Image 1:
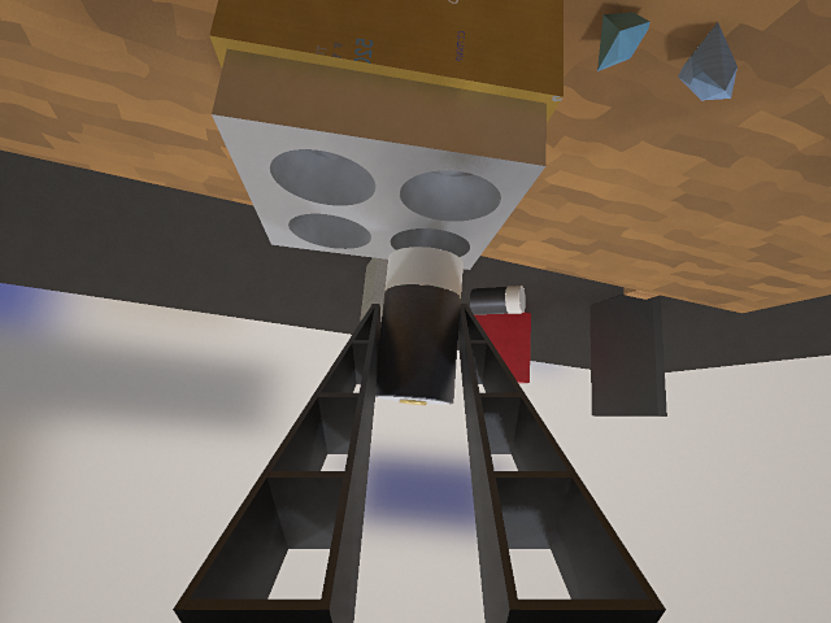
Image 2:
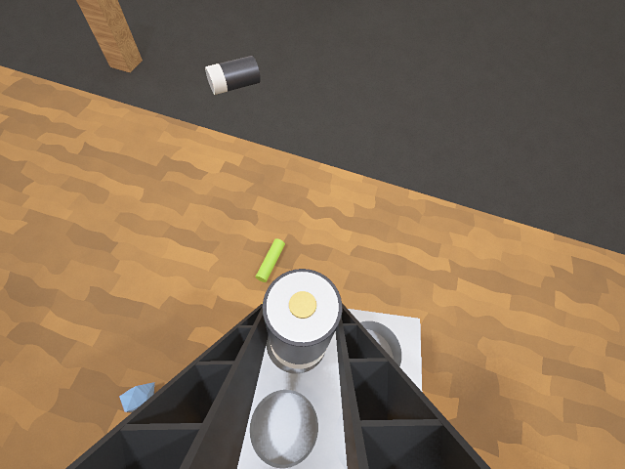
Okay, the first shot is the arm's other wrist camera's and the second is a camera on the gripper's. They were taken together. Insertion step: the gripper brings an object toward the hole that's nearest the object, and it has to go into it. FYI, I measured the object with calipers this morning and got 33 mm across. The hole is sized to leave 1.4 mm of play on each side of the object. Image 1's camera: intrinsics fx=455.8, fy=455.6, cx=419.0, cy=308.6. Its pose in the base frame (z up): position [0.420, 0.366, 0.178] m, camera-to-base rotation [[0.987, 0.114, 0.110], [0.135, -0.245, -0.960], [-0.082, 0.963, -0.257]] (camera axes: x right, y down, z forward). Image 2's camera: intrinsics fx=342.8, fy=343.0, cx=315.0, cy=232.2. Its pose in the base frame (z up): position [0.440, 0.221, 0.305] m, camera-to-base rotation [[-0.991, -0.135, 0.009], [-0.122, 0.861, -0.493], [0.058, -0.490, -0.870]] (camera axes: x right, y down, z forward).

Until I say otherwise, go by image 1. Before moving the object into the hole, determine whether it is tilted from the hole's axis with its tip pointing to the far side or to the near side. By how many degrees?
0°

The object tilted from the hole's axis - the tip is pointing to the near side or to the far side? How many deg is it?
0°

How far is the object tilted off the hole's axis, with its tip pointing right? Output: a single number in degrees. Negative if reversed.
0

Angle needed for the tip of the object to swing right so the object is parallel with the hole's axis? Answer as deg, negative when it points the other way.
0

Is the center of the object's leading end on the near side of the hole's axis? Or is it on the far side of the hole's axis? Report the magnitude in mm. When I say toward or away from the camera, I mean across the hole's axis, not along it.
0 mm

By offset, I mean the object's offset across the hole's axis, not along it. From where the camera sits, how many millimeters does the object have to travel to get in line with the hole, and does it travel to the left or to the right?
1 mm, to the right

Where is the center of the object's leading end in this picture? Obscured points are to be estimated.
(425, 261)

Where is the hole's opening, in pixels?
(430, 245)

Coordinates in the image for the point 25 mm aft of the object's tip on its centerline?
(420, 315)

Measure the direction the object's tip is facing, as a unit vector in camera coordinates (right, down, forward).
[0.09, -0.96, 0.26]

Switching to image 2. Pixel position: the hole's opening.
(296, 341)

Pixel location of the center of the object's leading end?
(299, 338)

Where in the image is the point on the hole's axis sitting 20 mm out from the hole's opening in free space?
(297, 333)

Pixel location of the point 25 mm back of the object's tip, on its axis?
(300, 327)

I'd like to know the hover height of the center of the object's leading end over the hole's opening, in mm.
7 mm

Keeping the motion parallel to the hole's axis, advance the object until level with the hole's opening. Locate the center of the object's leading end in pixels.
(299, 340)

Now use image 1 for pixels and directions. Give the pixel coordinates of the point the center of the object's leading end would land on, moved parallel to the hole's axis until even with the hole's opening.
(427, 245)

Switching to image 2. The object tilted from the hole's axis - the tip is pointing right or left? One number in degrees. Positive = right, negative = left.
0

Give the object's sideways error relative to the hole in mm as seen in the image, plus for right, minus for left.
+1 mm

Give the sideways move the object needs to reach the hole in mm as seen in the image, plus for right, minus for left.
-1 mm
